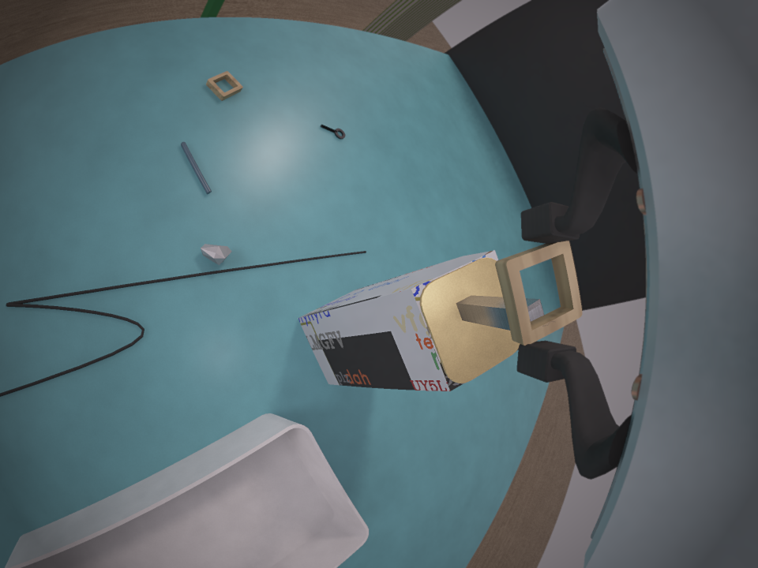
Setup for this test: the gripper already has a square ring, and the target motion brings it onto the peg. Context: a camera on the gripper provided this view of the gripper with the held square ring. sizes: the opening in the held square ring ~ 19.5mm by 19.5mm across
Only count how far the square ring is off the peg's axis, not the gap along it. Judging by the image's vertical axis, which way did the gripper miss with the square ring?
Up
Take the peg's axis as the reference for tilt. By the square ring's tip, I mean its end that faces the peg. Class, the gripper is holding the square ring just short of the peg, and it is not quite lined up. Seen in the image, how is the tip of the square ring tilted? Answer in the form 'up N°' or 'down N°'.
up 4°
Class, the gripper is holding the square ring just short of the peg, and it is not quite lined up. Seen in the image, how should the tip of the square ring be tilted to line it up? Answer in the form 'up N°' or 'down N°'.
down 4°
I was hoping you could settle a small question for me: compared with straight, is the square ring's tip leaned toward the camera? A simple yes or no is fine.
No
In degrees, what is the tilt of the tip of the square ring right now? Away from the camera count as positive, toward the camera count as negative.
+4°
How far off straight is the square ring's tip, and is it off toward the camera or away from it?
4°, away from the camera
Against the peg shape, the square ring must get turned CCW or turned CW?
CCW
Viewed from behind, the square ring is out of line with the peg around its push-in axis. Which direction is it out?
Clockwise
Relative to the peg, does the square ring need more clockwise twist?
No.
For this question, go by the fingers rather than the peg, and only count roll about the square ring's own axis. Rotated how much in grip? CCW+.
+20°
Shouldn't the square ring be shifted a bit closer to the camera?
No
